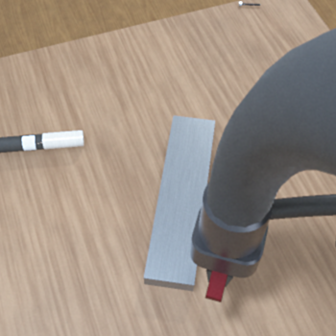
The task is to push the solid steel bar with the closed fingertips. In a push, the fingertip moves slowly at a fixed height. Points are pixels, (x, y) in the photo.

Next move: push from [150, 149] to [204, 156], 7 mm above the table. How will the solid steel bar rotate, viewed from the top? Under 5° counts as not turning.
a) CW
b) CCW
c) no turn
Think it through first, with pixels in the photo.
In the photo, it goes mostly right.
The center of mass is at [182, 196].
The push's line passes above the center of mass.
Pushing right, above the center of mass, turns it clockwise.
Answer: a
